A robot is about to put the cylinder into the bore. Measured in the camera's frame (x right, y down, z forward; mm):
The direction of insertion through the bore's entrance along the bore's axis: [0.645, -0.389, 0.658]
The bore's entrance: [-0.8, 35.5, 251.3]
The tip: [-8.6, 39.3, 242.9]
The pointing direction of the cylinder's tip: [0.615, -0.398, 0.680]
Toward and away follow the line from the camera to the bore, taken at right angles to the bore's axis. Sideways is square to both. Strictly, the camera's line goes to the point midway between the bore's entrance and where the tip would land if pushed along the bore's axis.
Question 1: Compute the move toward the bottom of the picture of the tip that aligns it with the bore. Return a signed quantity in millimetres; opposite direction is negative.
1

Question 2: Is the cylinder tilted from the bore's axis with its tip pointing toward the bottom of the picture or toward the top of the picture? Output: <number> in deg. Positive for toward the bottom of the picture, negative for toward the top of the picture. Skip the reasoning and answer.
-2

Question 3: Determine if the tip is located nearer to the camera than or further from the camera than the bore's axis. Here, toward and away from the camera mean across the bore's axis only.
nearer

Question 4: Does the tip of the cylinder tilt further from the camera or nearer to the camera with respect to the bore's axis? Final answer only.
further
